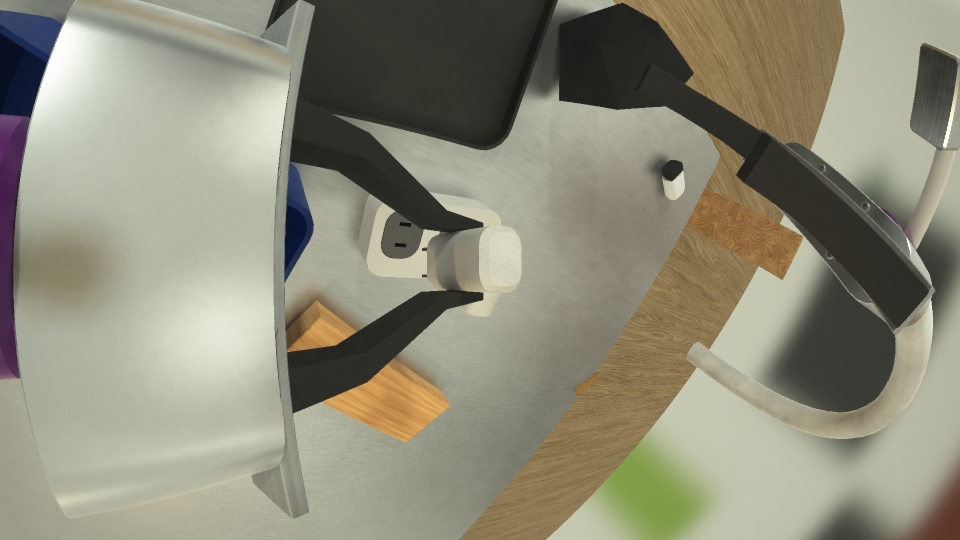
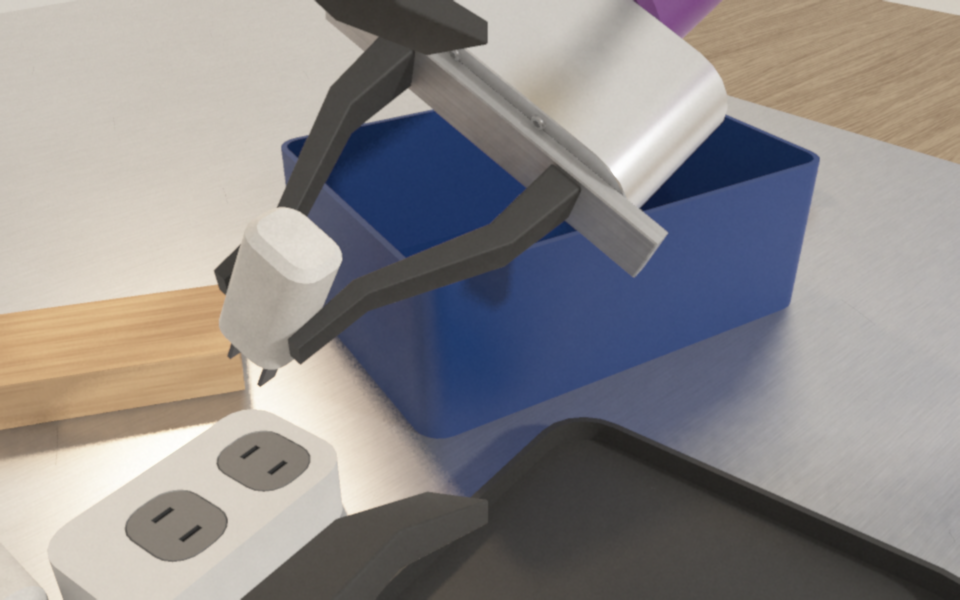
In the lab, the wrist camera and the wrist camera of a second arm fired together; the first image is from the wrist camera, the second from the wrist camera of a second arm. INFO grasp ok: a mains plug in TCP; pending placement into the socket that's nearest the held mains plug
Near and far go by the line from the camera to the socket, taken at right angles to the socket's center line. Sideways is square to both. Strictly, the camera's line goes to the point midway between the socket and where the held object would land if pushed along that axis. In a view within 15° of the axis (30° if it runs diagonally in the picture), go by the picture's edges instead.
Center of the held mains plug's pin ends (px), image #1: [427, 262]
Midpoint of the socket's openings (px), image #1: [402, 235]
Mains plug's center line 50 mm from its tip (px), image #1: [489, 259]
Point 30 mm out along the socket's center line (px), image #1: [422, 258]
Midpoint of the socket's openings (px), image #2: [263, 459]
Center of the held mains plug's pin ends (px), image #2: [251, 367]
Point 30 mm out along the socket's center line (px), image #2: [251, 385]
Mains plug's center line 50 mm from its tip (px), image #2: [287, 262]
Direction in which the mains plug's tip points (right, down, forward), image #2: [-0.37, 0.60, 0.71]
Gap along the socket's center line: 37.1 mm
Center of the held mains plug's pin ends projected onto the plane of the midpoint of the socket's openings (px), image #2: [266, 460]
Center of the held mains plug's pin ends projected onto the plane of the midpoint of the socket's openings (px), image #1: [402, 233]

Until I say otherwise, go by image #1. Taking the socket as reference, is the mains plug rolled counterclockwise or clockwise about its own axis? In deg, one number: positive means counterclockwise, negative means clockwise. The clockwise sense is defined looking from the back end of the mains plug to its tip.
2

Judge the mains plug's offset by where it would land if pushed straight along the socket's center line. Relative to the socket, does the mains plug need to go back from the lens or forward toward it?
Back from the lens, 0.9 mm.

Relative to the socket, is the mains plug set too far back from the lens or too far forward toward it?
Too far forward toward the lens, 0.9 mm.

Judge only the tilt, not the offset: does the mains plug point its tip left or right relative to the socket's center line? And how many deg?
Left, 21°

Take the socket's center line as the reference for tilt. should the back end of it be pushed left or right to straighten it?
left

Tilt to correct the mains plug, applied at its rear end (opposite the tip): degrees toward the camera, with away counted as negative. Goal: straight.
-18°

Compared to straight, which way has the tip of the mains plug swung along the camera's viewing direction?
Away from the camera
